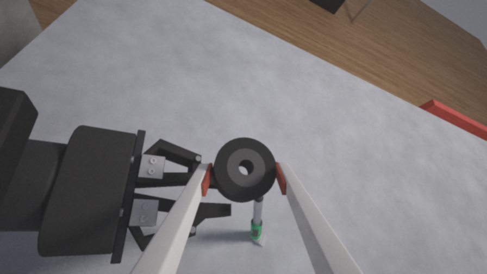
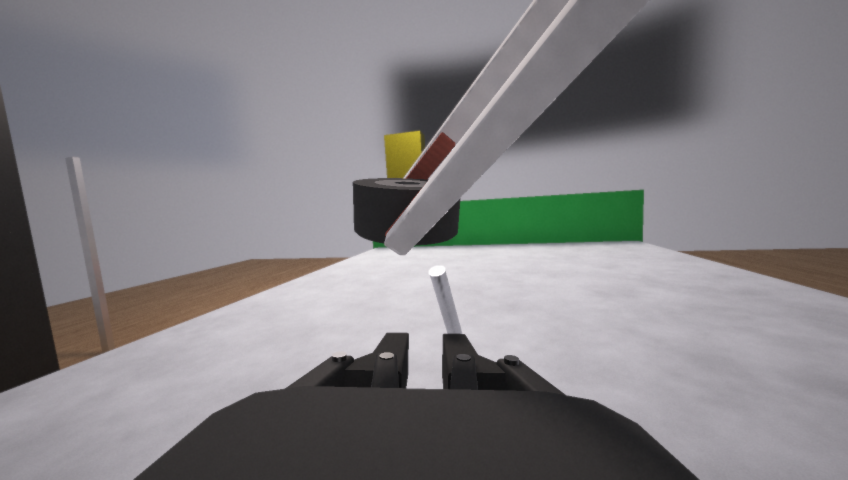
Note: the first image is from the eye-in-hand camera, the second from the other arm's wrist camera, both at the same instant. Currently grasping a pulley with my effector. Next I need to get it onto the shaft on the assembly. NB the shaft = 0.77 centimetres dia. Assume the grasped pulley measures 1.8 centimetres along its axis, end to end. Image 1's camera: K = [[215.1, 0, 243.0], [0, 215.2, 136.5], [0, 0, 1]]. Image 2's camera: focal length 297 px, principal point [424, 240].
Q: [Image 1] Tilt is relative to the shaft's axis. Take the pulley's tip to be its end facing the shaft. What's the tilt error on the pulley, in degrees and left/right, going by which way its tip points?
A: 13° left
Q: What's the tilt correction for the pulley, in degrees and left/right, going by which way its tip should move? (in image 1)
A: 13° right
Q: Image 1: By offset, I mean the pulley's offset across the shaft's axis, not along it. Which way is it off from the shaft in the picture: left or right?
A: Left
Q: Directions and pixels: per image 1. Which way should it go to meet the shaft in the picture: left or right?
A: Right
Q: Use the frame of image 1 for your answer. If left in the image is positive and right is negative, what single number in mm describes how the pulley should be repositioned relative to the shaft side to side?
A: -12.9 mm
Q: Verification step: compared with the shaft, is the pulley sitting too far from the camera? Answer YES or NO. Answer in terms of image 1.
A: YES
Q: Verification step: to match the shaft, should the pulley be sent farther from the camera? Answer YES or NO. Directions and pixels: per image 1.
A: NO
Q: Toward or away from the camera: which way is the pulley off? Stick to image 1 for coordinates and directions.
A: Away from the camera
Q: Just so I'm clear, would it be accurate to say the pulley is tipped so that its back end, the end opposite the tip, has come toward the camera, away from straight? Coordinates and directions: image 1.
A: Yes
